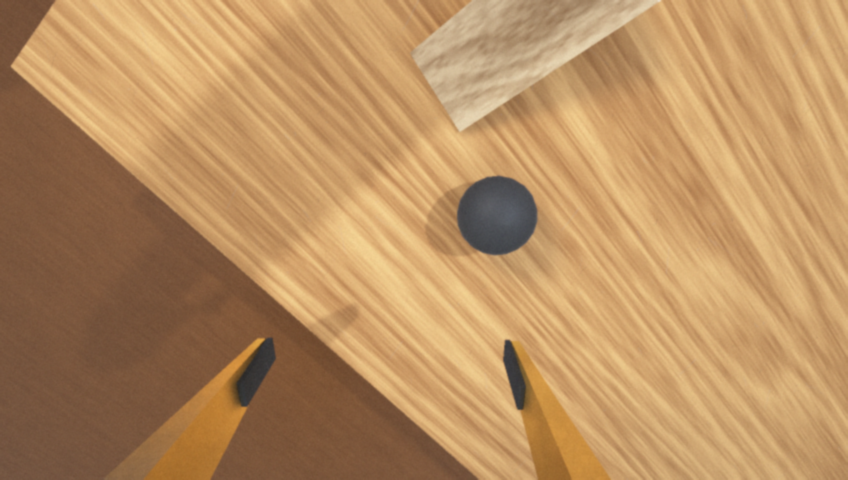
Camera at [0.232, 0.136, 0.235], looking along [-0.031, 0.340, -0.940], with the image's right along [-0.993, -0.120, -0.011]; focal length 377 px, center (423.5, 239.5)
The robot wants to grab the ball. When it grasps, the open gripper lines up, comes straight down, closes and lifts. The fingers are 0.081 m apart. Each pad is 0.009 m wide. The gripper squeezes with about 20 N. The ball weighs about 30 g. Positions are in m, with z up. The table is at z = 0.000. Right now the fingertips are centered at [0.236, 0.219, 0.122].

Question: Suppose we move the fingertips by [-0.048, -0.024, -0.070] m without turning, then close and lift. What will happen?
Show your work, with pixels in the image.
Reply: Open fingertips: [421, 234] and [580, 235]
Their height above the table: 0.053 m
Way in: clear.
Between the pads: nothing. They close 0.007 m short of it.
Answer: The fingers miss it, and close on air.
